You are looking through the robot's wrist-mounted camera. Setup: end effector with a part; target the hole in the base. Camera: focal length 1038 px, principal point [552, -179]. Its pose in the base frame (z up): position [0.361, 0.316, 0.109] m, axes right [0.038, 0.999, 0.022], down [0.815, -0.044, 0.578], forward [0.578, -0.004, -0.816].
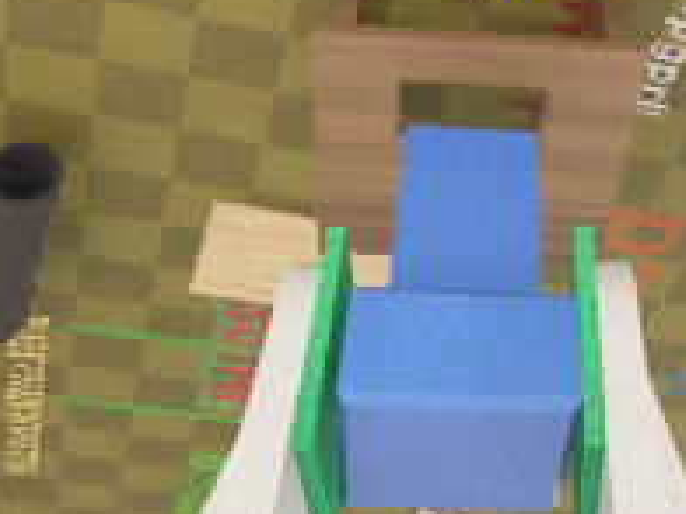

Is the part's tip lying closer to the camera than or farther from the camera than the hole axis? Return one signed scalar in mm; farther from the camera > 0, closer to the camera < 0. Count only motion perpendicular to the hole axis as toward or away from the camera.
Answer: -1

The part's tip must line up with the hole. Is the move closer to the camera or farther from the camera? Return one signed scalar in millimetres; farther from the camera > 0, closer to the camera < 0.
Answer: 1

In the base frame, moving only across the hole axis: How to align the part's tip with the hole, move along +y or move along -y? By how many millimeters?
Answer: 0 mm

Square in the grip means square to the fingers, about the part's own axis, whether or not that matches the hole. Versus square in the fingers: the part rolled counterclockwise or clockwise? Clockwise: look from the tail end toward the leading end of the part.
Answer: clockwise

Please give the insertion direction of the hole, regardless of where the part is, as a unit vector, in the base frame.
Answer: [0.00, 0.00, -1.00]

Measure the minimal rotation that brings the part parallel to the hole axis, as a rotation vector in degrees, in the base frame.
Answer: [0, 0, 0]

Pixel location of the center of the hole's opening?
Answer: [470, 117]

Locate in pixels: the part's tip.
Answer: [471, 151]

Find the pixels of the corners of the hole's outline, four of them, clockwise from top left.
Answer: [400, 85], [545, 93], [537, 147], [398, 140]

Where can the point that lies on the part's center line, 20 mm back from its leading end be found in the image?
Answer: [463, 294]

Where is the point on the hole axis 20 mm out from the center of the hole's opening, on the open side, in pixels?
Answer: [463, 250]

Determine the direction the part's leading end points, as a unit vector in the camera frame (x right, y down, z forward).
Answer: [-0.02, -0.58, 0.82]

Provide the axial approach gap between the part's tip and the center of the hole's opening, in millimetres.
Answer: 6

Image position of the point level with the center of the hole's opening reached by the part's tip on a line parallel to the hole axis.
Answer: [473, 112]

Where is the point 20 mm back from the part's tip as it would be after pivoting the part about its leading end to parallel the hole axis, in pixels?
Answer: [464, 295]
